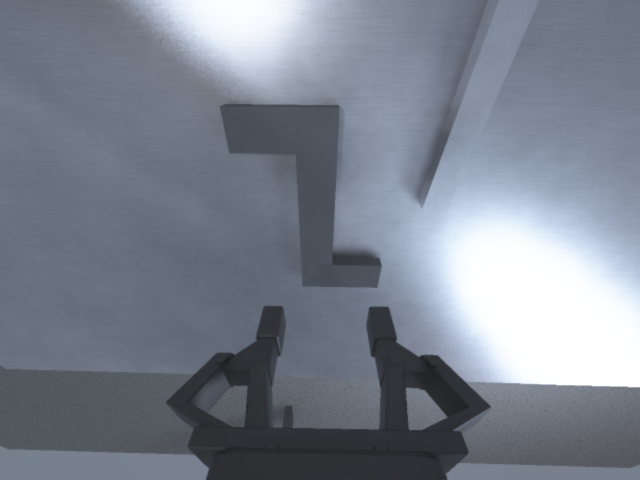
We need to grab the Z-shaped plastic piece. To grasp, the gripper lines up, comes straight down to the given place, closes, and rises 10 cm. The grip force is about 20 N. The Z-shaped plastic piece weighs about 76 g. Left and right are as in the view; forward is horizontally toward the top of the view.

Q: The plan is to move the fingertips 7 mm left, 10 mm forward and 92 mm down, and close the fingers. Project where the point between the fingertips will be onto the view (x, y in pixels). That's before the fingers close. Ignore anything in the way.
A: [317, 215]

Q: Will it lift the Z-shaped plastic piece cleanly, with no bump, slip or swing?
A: Yes

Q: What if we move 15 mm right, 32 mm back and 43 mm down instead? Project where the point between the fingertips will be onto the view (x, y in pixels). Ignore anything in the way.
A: [344, 295]

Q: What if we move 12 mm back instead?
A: [324, 329]

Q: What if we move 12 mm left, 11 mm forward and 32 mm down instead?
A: [307, 262]
